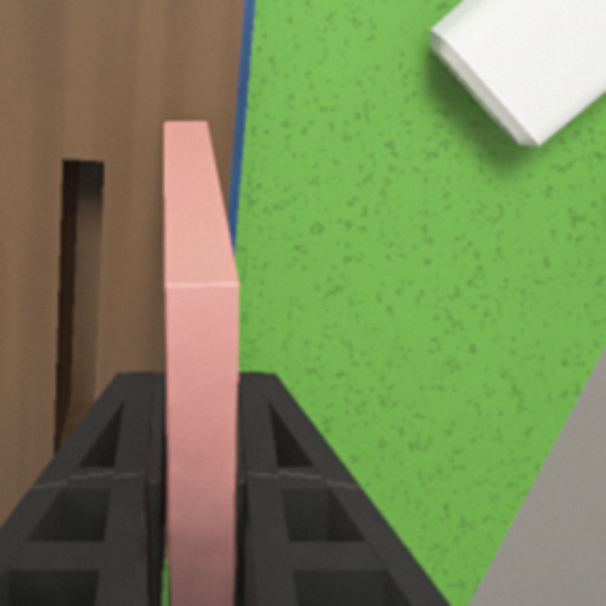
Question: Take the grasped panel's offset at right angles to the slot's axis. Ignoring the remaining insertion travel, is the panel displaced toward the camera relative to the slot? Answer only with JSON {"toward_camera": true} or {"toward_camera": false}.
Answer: {"toward_camera": true}

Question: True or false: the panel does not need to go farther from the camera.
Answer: False

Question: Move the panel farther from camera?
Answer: Yes

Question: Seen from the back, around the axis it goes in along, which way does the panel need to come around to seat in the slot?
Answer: Clockwise

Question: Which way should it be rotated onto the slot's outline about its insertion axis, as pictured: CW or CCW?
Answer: CW

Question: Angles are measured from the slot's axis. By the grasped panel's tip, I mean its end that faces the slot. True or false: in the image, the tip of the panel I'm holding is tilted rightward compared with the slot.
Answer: False

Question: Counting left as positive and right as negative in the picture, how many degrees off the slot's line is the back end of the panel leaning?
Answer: -2°

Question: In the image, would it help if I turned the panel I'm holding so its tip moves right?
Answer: Yes

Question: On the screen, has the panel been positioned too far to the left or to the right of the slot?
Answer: It has been positioned too far to the right.

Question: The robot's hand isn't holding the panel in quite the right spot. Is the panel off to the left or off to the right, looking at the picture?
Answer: It's off to the right.
